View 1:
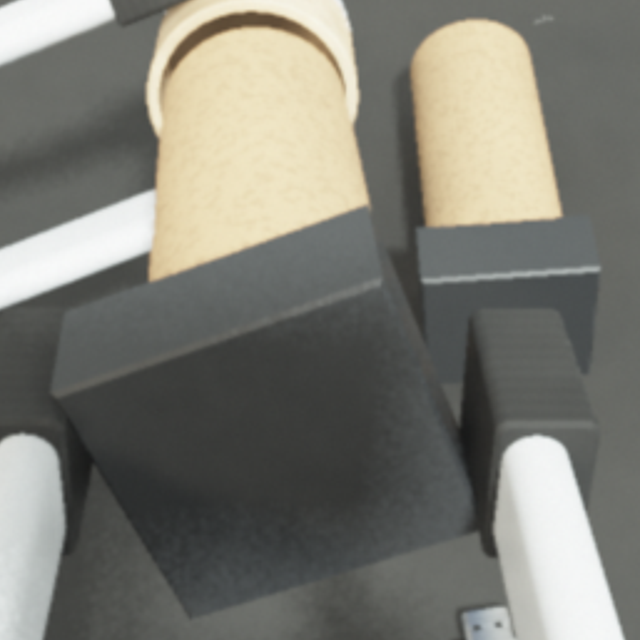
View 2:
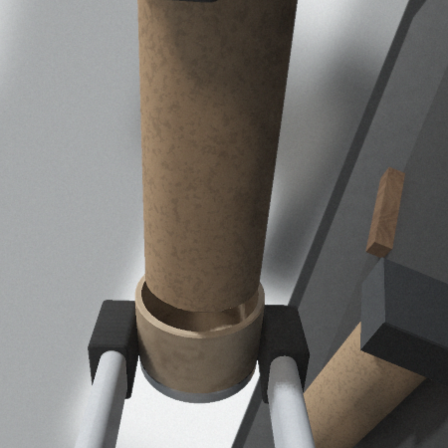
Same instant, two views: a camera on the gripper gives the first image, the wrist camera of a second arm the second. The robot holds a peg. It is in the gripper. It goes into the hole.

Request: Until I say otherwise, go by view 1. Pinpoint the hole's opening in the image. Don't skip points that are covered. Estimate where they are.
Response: x=252, y=100
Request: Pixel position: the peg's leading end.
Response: x=254, y=110
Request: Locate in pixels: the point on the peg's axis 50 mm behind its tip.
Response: x=266, y=292
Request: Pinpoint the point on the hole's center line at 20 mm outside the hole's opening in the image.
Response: x=249, y=159
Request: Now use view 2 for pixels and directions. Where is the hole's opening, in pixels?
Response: x=200, y=291
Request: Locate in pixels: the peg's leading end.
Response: x=202, y=280
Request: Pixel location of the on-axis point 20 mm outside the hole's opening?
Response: x=201, y=221
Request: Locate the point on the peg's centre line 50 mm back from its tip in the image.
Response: x=213, y=61
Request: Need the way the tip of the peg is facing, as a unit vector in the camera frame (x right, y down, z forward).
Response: [-0.03, 0.81, 0.58]
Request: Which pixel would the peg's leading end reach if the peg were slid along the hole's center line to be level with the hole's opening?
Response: x=201, y=290
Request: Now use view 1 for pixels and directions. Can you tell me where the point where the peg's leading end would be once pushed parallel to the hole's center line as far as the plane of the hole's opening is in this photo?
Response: x=254, y=102
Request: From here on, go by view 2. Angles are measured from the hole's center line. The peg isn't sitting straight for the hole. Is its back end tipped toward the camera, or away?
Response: Away
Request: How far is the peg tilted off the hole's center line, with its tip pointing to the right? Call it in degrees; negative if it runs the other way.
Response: -1
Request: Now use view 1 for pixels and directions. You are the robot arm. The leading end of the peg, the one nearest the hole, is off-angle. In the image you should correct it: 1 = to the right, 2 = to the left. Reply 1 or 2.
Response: 1
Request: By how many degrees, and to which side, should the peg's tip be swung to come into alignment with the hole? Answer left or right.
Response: 3 degrees, right
